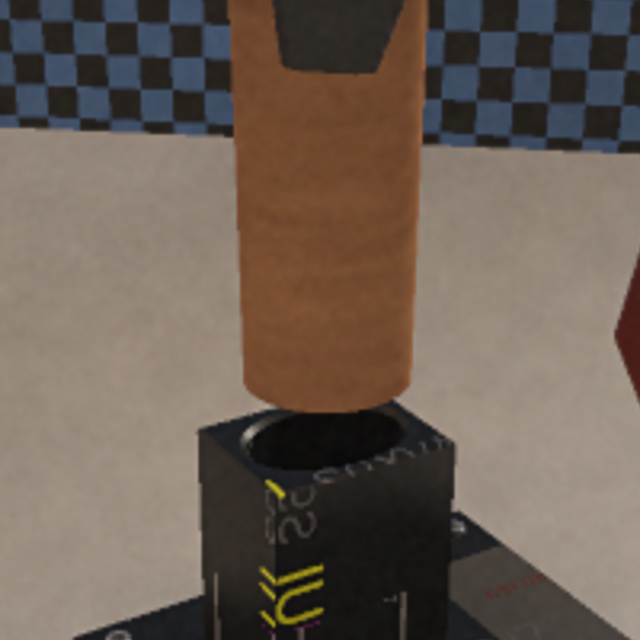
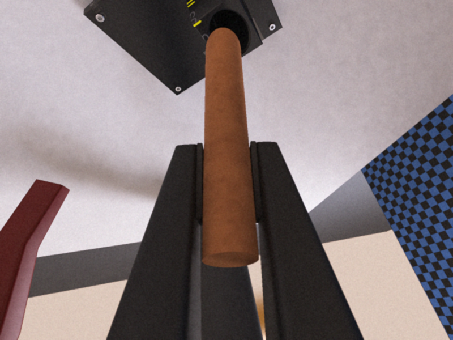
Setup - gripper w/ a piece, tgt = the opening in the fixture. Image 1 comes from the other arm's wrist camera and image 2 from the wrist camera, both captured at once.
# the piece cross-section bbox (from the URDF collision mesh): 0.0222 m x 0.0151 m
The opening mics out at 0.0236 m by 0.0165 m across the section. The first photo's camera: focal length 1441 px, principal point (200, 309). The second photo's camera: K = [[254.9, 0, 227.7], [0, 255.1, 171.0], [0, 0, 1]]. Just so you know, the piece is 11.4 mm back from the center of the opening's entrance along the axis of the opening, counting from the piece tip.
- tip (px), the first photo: (327, 377)
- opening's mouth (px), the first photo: (324, 434)
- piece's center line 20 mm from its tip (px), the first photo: (327, 248)
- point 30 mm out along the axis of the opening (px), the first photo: (326, 231)
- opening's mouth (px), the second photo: (230, 35)
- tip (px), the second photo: (223, 52)
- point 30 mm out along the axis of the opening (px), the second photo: (245, 80)
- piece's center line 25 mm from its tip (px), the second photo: (224, 94)
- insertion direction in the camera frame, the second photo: [-0.21, -0.86, 0.47]
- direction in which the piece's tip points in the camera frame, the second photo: [-0.03, -0.87, 0.49]
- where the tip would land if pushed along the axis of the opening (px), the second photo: (218, 36)
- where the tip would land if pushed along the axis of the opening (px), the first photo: (326, 453)
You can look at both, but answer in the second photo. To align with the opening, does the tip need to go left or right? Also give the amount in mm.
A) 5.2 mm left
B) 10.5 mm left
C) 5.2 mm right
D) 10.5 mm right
C
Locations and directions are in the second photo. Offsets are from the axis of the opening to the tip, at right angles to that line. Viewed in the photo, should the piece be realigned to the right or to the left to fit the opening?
Right
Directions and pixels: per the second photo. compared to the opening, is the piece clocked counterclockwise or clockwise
clockwise
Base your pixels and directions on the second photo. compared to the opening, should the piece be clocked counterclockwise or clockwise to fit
counterclockwise
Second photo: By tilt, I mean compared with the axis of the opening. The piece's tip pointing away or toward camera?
away
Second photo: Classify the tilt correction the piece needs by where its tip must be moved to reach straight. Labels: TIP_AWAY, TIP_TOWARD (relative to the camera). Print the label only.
TIP_TOWARD
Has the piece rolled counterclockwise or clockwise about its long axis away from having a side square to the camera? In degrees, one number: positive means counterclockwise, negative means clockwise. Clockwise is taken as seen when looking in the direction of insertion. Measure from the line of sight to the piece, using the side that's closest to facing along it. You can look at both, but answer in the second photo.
0
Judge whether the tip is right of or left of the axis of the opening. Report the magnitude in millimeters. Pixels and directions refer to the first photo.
0.3 mm right
